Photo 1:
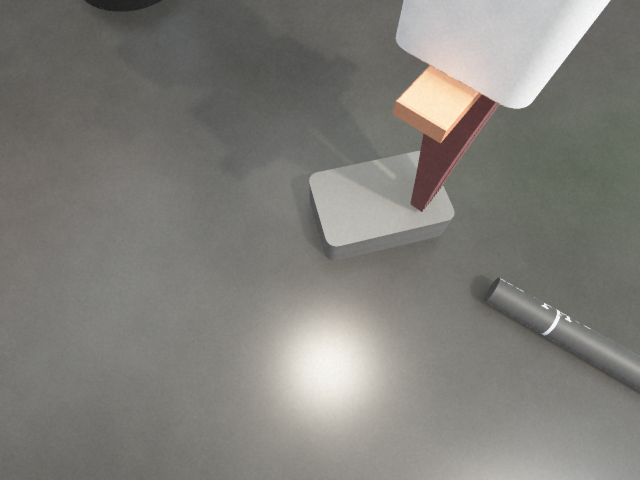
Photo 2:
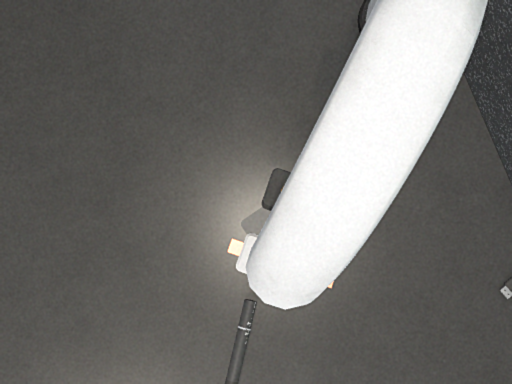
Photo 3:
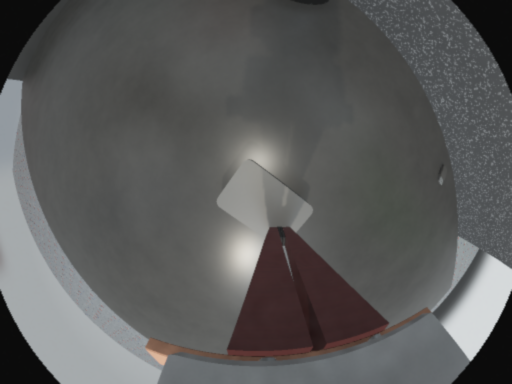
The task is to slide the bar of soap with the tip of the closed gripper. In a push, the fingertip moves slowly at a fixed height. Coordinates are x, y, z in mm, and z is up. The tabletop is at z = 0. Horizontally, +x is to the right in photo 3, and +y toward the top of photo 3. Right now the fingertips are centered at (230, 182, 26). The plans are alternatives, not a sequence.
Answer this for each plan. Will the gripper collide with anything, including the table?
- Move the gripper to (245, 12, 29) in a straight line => No
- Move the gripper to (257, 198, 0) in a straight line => Yes
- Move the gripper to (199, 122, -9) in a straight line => Yes
